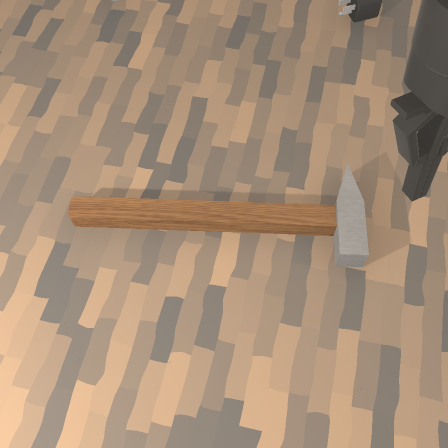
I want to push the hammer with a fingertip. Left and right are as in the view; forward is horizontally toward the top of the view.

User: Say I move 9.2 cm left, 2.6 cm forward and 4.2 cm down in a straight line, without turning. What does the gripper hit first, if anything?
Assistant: The hammer
